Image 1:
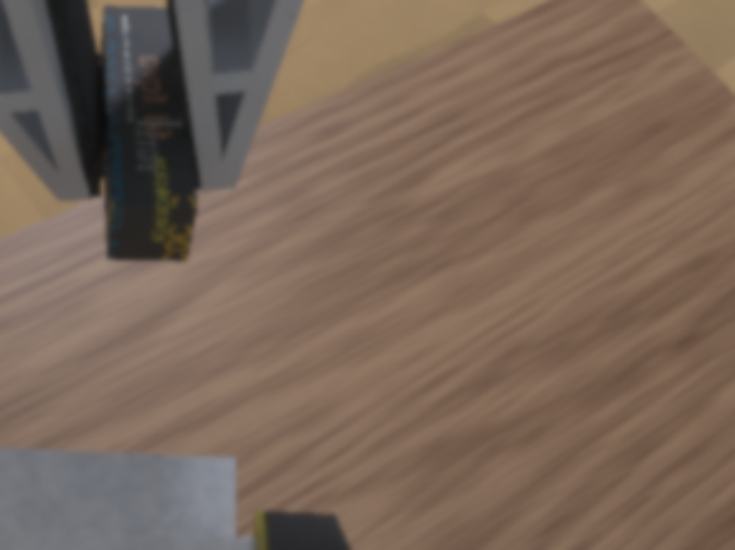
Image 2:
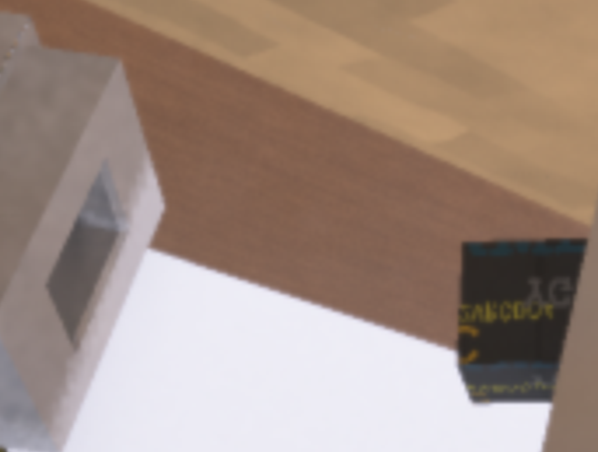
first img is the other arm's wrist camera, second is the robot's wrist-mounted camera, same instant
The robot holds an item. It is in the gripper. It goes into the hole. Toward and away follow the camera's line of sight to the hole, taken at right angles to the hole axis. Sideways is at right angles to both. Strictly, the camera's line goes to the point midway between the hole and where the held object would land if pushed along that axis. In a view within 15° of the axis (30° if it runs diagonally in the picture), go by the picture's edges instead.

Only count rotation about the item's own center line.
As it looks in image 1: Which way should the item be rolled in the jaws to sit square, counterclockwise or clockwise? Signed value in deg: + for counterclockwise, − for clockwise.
12
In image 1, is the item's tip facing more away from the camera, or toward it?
Toward
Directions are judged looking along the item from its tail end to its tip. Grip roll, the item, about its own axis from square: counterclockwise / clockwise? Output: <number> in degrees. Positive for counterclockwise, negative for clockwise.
12
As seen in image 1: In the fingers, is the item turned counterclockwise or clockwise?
Clockwise
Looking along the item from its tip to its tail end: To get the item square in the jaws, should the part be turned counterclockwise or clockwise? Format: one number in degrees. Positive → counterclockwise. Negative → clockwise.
12
